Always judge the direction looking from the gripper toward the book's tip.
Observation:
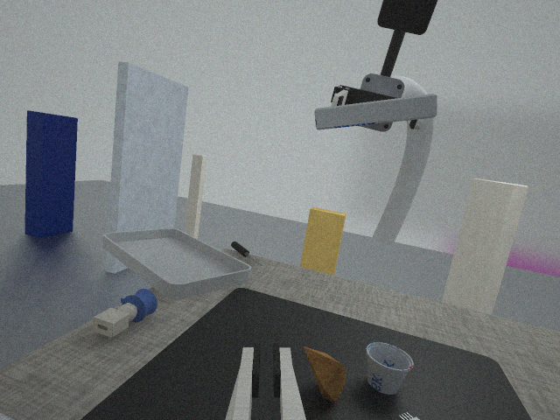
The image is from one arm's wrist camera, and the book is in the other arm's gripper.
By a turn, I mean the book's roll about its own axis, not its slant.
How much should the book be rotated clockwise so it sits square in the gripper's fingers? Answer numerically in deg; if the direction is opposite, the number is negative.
-20
